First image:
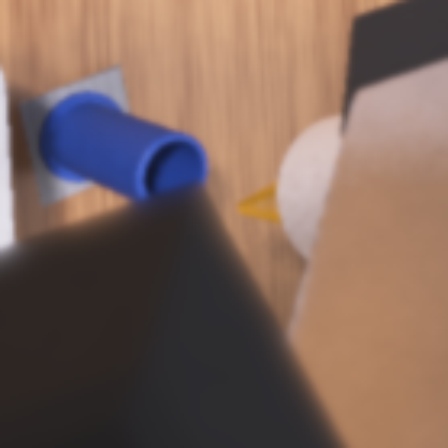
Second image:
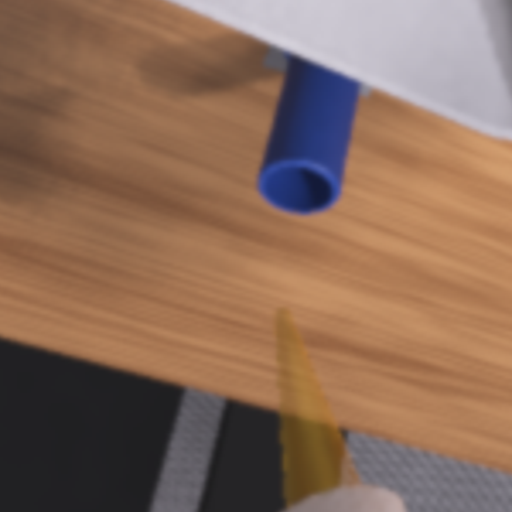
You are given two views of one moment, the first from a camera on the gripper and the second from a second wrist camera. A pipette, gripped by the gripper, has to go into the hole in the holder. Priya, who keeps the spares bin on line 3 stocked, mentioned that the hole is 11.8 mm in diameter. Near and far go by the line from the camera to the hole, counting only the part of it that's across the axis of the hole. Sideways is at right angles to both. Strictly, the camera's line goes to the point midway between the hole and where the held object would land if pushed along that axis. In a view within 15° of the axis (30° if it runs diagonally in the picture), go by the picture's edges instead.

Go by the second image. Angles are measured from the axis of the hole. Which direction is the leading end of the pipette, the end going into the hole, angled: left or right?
left
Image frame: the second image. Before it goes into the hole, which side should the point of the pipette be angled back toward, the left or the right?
It should be angled back toward the right.
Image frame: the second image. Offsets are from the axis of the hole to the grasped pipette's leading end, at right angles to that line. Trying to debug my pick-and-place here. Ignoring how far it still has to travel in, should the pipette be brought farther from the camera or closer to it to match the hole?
Farther
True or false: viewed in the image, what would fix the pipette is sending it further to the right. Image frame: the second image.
False
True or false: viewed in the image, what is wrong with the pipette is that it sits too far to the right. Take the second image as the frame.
True
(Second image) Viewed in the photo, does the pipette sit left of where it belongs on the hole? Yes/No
No
